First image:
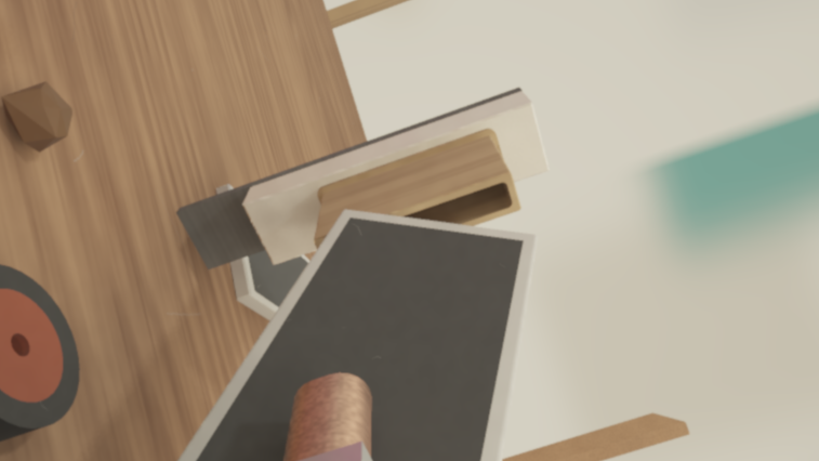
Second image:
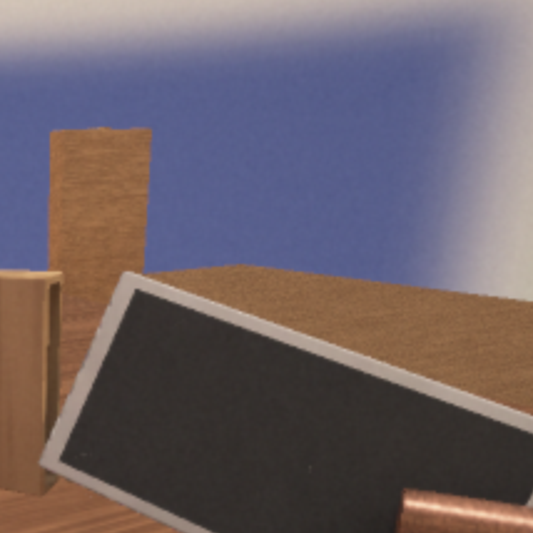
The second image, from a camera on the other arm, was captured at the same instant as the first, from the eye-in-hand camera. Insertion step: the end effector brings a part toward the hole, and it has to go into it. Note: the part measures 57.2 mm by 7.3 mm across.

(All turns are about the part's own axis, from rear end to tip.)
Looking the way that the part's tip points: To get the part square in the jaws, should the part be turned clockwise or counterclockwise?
Counterclockwise
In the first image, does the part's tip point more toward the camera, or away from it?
Away
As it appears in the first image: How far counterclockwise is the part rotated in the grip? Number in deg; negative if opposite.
-21
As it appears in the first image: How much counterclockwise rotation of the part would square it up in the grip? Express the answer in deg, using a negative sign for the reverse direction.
21
